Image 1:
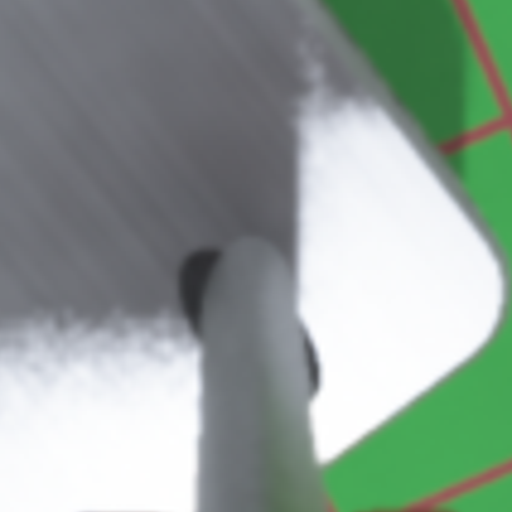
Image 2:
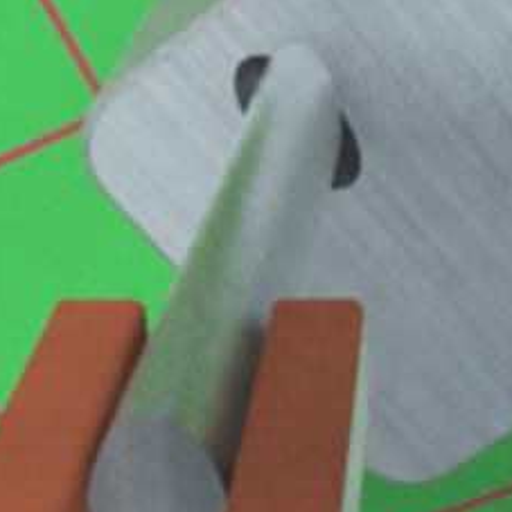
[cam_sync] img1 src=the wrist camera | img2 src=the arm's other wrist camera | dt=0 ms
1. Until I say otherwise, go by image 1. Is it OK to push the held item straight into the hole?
No. Twist the held item 37.9° counterclockwise, as seen from its rear end. Then push it straight in.
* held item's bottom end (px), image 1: (251, 331)
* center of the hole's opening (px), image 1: (251, 331)
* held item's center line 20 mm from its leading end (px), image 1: (253, 392)
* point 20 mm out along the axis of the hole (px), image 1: (249, 387)
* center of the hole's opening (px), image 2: (298, 123)
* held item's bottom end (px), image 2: (298, 124)
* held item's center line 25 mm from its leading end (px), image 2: (273, 199)
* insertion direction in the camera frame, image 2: [0.00, -0.43, 0.90]
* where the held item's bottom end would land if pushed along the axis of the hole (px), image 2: (298, 123)
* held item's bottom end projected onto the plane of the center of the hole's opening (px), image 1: (251, 330)
